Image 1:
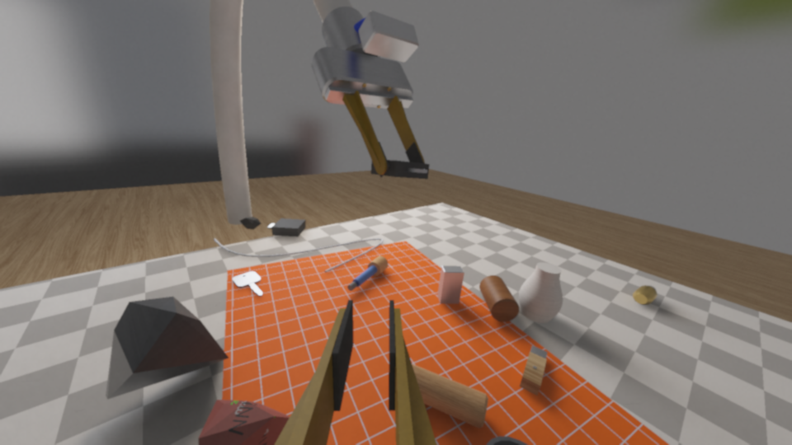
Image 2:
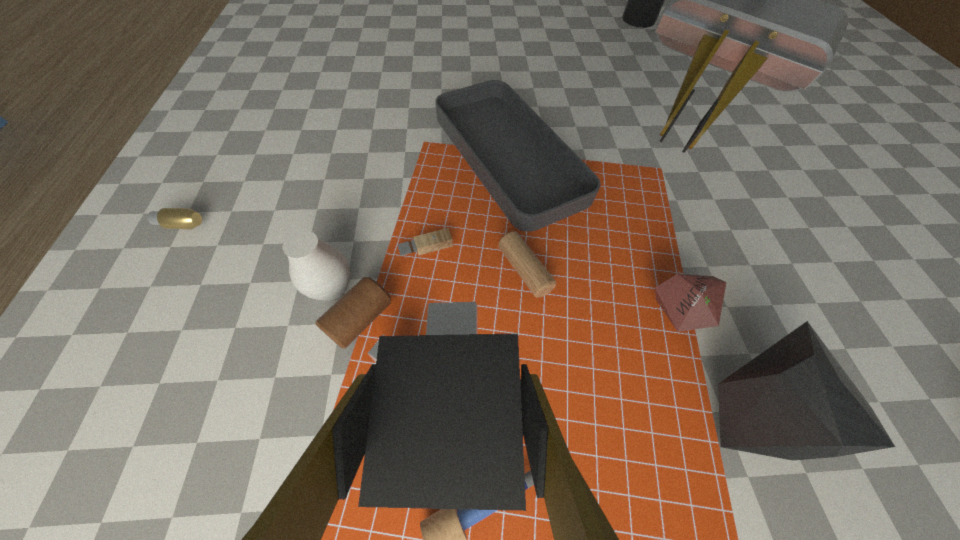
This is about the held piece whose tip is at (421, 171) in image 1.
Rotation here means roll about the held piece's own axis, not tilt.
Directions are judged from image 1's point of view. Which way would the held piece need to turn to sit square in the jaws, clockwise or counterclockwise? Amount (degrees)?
counterclockwise, 7 degrees

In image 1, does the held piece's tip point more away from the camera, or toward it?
toward

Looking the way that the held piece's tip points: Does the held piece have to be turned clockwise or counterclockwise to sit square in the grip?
clockwise
